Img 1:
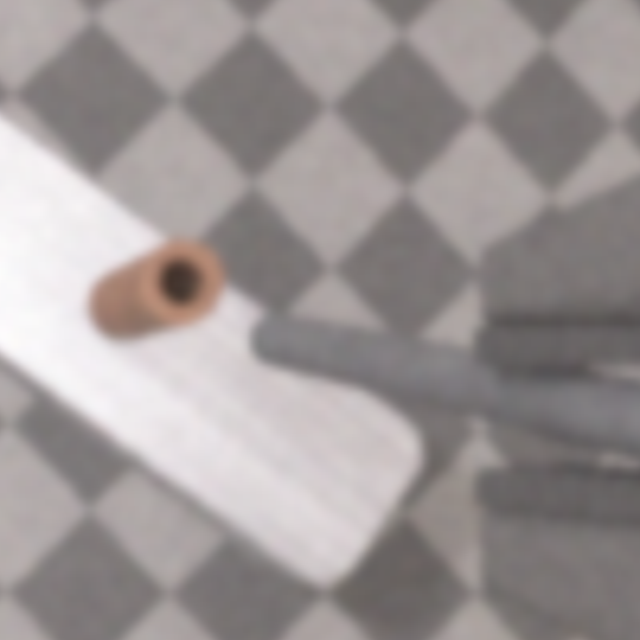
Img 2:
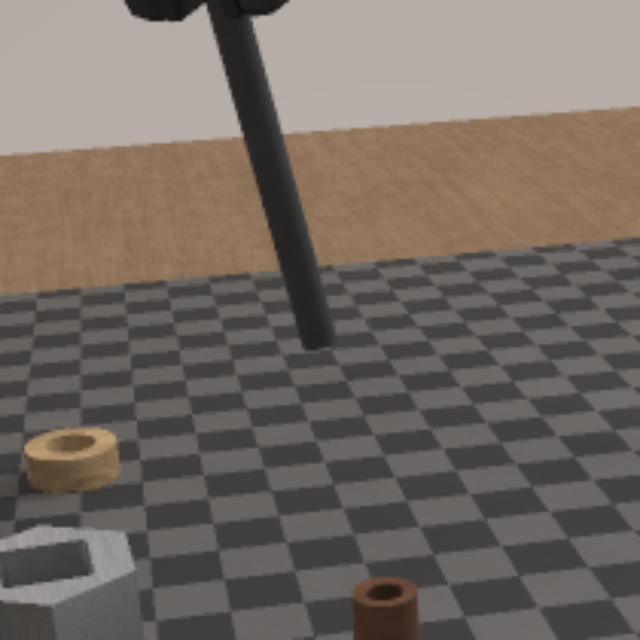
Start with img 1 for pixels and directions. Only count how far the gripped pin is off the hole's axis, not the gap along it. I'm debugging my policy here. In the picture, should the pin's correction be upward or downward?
Upward

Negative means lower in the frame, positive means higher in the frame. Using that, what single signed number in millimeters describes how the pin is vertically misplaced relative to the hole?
-6.9 mm

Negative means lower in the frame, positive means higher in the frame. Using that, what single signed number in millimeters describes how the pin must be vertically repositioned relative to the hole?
+6.9 mm

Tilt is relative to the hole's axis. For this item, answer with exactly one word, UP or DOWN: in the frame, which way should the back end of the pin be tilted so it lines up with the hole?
UP

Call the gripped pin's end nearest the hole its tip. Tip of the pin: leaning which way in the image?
Left

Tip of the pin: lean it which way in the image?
Right

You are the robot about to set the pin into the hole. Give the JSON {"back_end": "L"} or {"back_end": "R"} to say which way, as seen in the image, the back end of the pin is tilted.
{"back_end": "R"}
